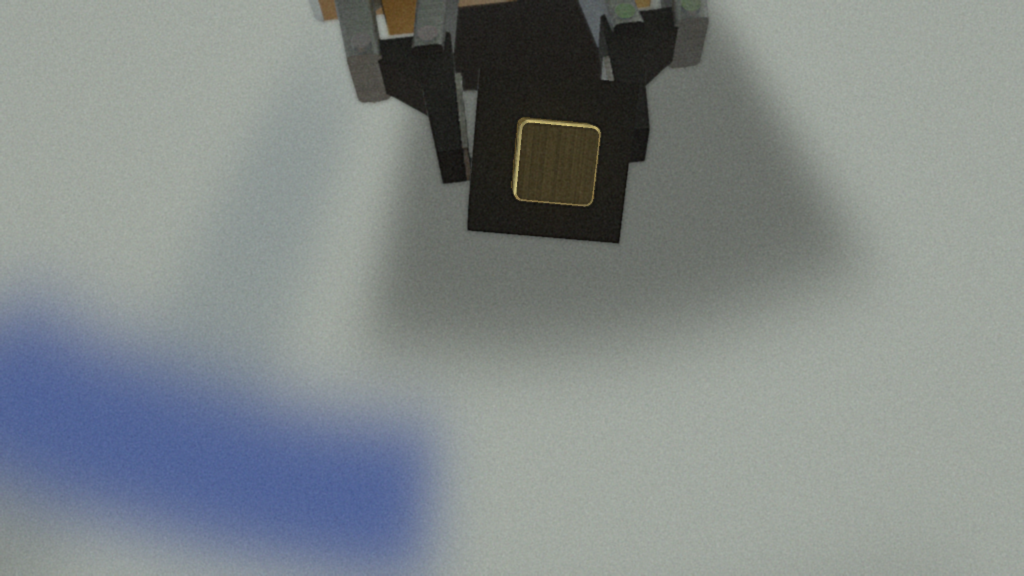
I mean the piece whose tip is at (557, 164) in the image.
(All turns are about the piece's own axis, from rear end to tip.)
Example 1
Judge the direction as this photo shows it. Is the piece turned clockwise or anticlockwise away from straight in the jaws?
Clockwise
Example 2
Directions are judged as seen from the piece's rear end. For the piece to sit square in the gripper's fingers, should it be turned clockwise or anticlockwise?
Clockwise
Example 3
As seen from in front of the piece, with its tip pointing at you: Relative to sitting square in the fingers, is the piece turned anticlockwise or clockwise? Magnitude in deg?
Clockwise, 11.6°
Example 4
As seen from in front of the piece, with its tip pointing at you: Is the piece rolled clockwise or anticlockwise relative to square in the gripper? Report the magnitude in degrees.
Clockwise, 11.6°
